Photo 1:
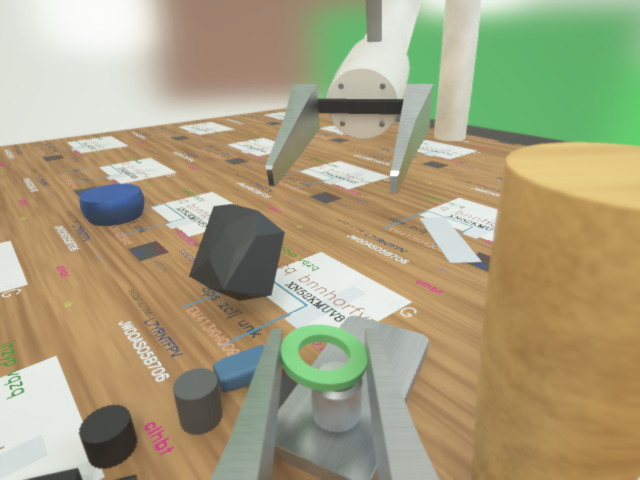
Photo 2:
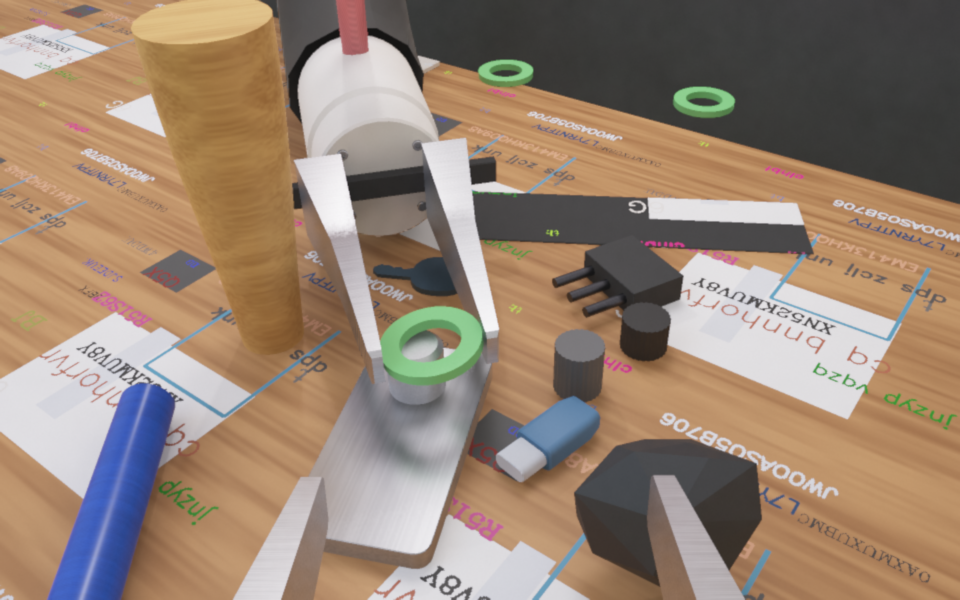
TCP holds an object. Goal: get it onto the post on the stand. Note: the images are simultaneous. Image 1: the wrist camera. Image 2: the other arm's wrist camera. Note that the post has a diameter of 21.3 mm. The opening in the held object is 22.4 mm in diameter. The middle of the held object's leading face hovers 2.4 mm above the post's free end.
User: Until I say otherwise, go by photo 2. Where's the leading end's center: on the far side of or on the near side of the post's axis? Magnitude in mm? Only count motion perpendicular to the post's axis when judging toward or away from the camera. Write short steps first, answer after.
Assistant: Photo 2: leading end at (432, 349), post at (413, 343)
Photo 1: leading end at (323, 359), post at (336, 376)
Let g be the gap along the axis, d the offset away from photo 2's camera, and s the offset to the right in photo 2
s ≈ 6.5 mm
In photo 2 it looks -2.6 mm out along the axis: 0.77 g + 0.64 d - 0.01 s = -2.6
In photo 1 it looks 6.7 mm out along the axis: 0.72 g - 0.69 d + 0.06 s = 6.7
Solving: g = 2.3 mm, d = -6.7 mm
Answer: Near side, 6.7 mm

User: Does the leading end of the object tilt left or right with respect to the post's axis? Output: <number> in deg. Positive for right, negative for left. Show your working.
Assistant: Leading end at (432, 349)
10 mm back along its center line: (427, 327)
If it were straight, that would be at (430, 327)
The difference has a component of 3.5 px left
At about 2.9 px/mm, that's 3.5 / 2.9 = 1.2 mm
Its rear end leans asin(1.2 / 10) = 7° that way, so its leading end points right
Answer: 7

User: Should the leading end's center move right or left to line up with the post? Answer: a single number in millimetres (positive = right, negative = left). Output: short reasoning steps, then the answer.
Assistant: Leading end at (432, 349), post at (413, 343)
Gap along the axis ≈ 2.4 mm
Pushed straight on, it lands at (432, 354)
Its miss has a component of 18.1 px right
Scale that way ≈ 2.8 px/mm
Offset = 18.1 / 2.8 = 6.5 mm
Answer: -6.5
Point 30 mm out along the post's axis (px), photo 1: (337, 316)
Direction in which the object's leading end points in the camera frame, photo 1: [-0.11, 0.89, 0.44]
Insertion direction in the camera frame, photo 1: [0.01, 0.90, 0.44]
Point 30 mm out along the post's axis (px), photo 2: (407, 276)
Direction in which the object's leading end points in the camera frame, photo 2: [0.14, 0.77, 0.62]
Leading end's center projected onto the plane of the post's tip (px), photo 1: (323, 363)
